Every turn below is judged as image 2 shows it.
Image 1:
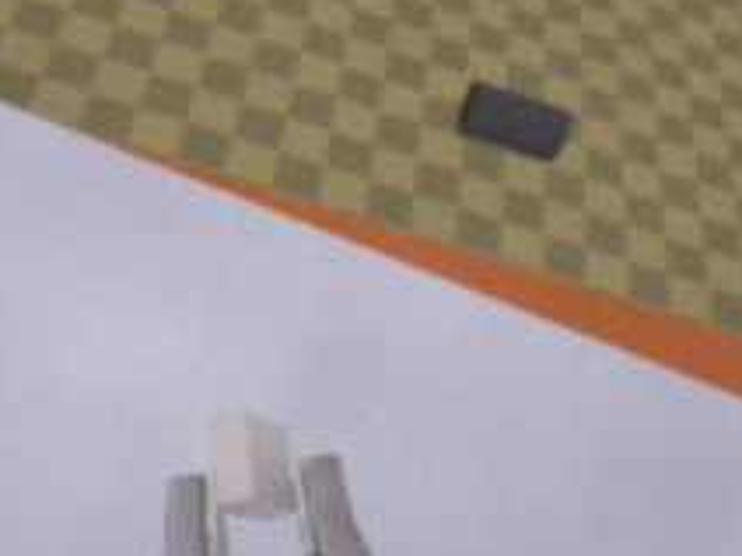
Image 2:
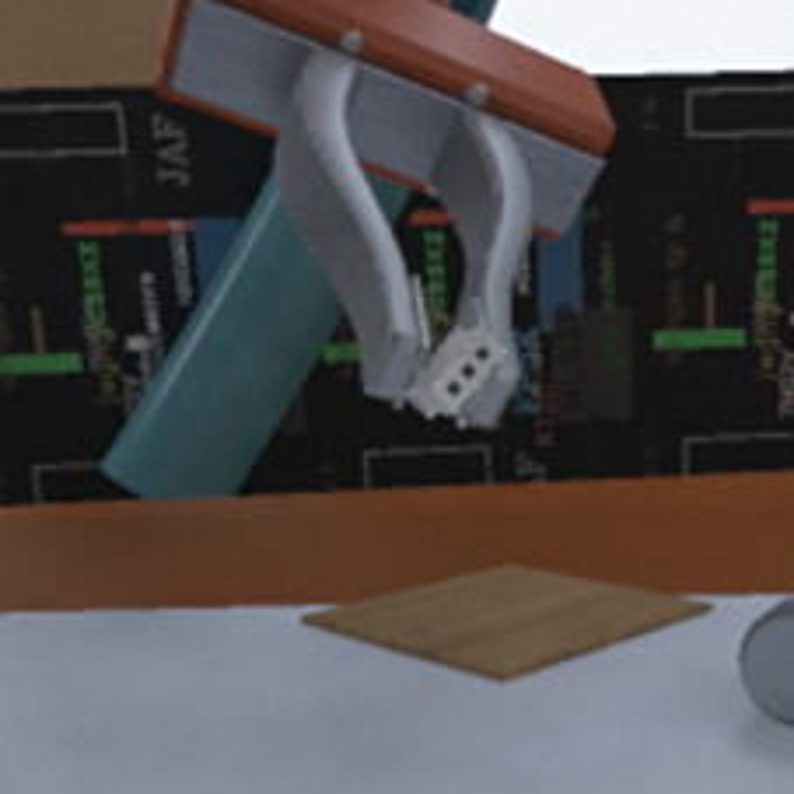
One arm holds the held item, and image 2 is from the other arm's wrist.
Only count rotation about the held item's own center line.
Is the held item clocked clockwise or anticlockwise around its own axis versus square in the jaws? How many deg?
Clockwise, 27 degrees
